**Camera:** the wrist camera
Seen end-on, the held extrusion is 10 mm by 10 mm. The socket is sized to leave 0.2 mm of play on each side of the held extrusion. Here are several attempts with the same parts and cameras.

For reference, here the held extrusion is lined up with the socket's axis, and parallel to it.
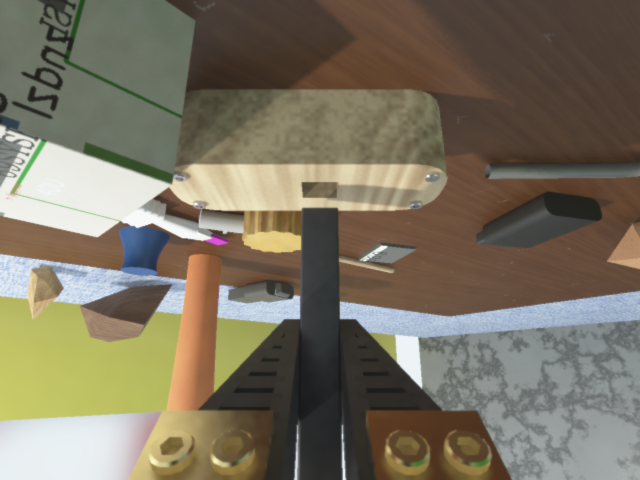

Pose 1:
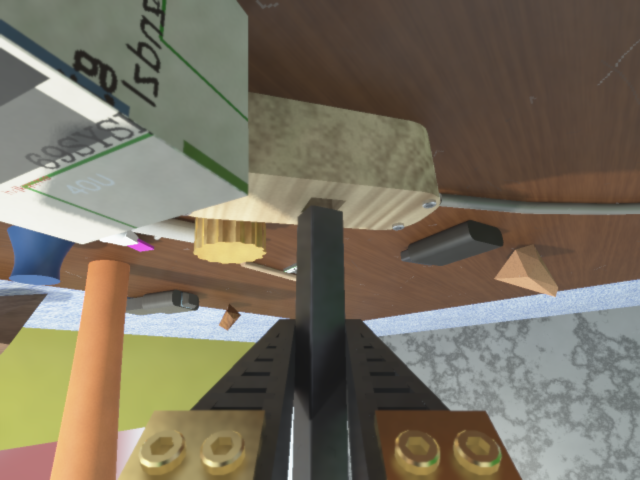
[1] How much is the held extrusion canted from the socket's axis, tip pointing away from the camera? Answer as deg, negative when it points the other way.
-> 0

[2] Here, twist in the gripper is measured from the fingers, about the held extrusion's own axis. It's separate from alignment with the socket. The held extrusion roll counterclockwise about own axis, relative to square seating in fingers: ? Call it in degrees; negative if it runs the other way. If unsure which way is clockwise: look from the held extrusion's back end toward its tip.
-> -27

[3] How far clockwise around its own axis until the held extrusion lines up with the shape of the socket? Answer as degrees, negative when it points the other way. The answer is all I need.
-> -8
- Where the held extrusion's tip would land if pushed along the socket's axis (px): (319, 205)

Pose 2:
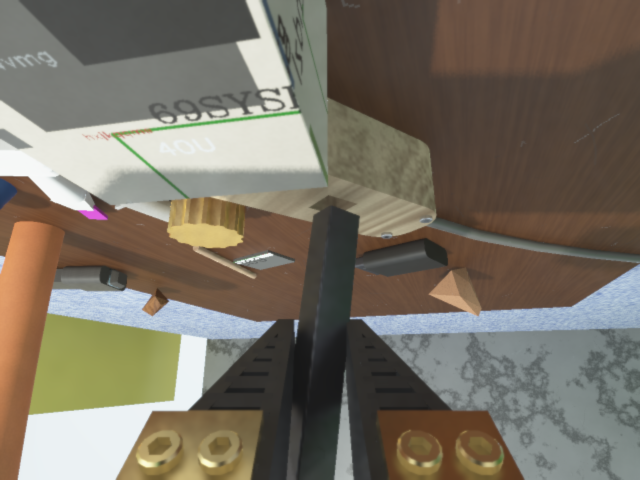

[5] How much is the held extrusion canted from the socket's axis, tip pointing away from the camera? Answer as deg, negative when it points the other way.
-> 1

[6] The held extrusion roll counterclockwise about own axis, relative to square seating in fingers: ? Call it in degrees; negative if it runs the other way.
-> -31

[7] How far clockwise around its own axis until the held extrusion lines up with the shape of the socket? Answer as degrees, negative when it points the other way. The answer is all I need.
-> 3
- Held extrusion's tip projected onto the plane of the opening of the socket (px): (336, 201)
